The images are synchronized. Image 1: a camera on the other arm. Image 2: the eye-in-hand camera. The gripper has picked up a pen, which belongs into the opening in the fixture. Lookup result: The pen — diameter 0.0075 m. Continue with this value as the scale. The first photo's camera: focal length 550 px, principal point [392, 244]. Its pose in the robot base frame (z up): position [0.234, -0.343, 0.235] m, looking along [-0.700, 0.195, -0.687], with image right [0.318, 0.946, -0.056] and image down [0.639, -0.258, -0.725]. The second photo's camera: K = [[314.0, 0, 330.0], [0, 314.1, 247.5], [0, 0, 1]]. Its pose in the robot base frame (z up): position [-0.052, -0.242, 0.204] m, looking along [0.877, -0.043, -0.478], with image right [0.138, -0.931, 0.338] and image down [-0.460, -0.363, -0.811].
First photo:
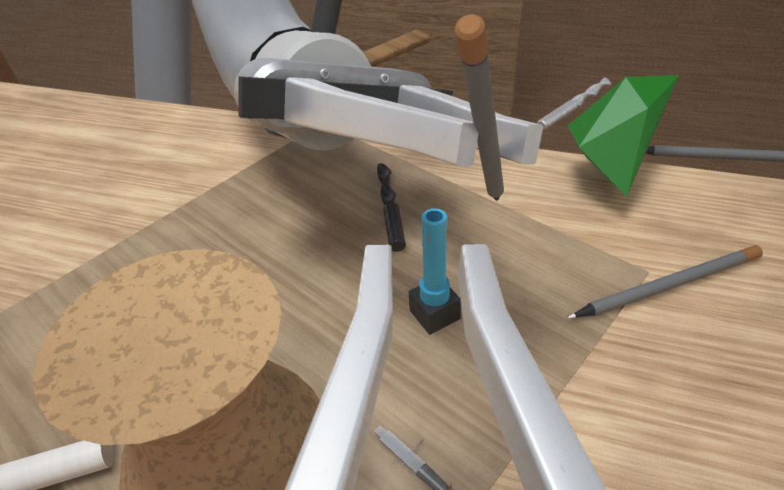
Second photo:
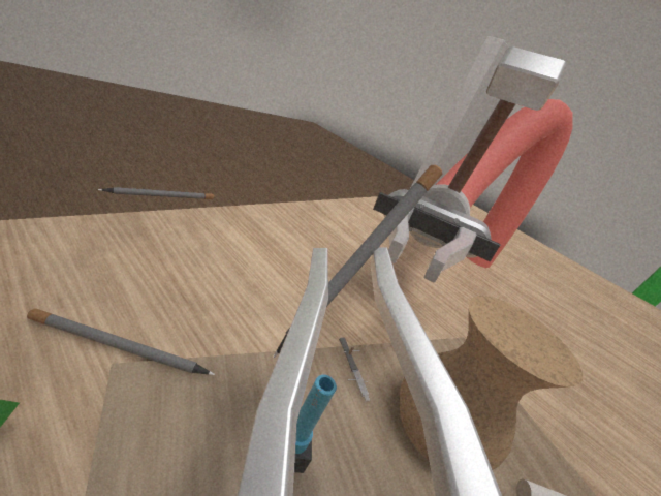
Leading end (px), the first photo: [497, 200]
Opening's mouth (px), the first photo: [434, 216]
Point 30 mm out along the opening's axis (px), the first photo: [434, 161]
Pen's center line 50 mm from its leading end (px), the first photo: [489, 154]
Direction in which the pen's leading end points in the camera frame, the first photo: [0.23, 0.27, 0.93]
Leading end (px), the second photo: [273, 357]
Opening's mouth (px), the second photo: [326, 384]
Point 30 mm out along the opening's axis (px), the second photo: [347, 345]
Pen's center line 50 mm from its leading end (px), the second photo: [337, 283]
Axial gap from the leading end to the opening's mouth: 1.7 mm
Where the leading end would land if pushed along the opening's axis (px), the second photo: [272, 359]
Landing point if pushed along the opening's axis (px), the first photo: [496, 203]
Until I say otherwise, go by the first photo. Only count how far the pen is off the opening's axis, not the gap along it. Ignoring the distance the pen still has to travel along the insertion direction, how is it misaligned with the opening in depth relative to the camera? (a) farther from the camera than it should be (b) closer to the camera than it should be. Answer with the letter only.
a
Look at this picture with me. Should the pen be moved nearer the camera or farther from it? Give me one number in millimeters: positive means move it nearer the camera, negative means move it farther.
+10.6 mm
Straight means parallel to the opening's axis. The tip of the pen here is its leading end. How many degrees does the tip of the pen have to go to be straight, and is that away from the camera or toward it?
30.8°, toward the camera
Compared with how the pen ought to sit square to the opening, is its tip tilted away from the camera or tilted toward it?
Away from the camera
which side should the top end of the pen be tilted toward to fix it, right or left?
right
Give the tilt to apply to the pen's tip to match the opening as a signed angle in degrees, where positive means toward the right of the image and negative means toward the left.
-7.1°
